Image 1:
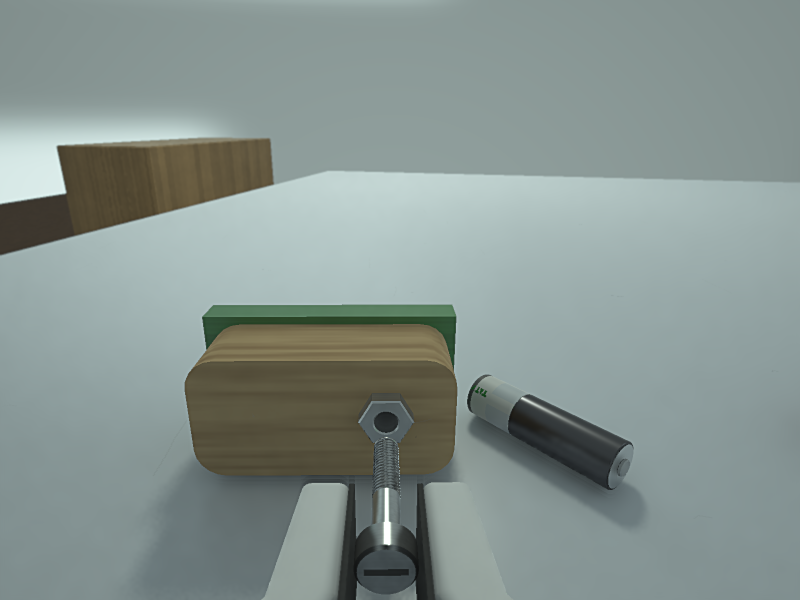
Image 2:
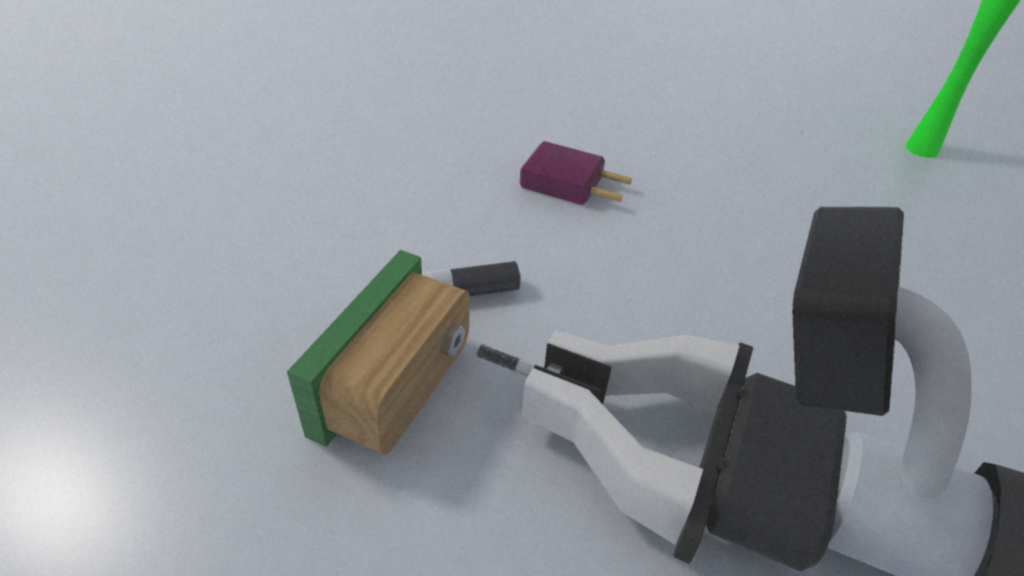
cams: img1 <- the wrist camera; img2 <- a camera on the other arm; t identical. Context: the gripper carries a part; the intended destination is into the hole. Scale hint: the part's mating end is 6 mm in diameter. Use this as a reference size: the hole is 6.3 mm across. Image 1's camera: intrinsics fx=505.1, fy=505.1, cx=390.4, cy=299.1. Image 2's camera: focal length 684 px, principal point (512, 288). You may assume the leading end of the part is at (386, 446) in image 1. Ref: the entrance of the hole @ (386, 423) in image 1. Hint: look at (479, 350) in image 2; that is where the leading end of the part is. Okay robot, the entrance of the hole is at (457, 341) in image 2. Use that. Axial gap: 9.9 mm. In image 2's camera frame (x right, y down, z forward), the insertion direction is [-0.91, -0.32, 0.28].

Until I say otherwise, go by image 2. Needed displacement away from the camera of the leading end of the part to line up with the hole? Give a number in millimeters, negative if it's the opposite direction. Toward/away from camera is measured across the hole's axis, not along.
0.0

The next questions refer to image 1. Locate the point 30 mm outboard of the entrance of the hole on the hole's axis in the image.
(386, 507)

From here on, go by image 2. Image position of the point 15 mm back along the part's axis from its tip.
(512, 363)

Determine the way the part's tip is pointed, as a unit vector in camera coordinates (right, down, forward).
[-0.91, -0.32, 0.28]

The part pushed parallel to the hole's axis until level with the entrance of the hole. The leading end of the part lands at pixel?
(457, 341)

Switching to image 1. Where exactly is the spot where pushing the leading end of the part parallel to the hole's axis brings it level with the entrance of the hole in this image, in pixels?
(386, 423)

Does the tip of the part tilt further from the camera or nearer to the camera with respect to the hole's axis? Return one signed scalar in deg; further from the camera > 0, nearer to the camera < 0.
-0.2
